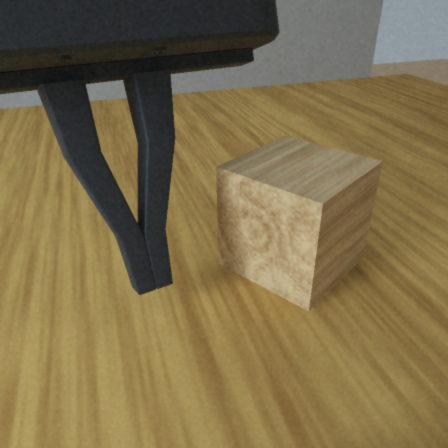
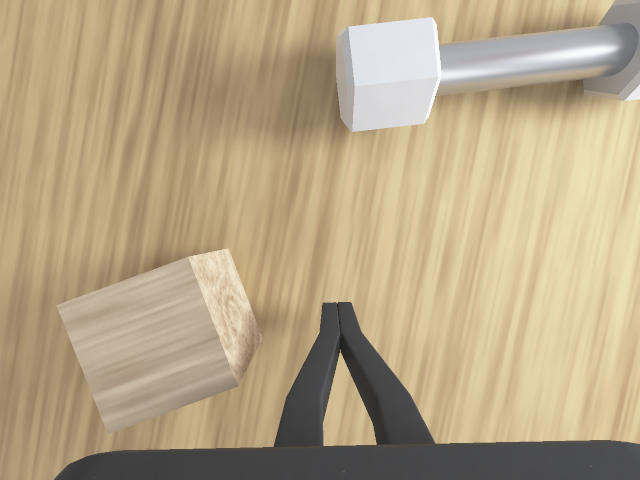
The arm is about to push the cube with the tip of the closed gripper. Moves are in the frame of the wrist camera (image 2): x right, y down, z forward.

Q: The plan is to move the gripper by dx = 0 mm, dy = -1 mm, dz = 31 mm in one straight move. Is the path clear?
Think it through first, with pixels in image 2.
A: Path of the gripper's tip: (336, 312) to (333, 299)
Height above the table: 17 mm to -14 mm
After 15 mm, a finger hits the table at (347, 314).
Answer: No
